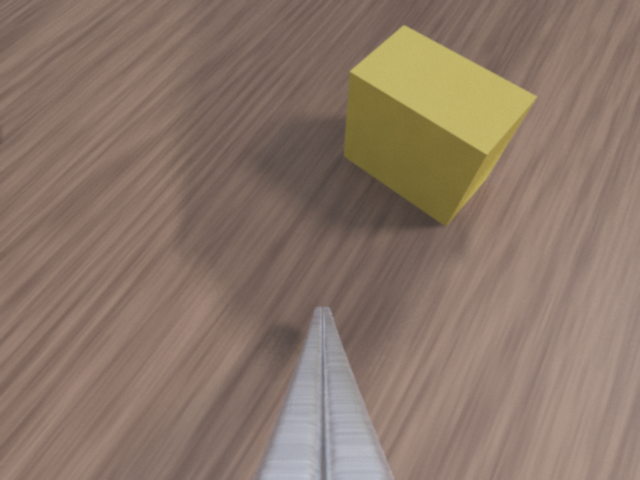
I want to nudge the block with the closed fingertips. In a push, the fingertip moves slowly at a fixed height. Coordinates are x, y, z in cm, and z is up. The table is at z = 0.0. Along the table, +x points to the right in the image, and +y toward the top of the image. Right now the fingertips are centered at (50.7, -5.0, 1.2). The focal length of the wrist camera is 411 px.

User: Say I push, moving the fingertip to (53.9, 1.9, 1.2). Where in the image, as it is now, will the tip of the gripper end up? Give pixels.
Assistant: (400, 147)

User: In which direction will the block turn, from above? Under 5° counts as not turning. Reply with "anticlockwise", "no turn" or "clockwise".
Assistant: clockwise

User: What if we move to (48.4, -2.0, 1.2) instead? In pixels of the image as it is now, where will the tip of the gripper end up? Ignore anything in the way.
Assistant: (259, 234)

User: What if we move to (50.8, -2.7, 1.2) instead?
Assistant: (324, 251)
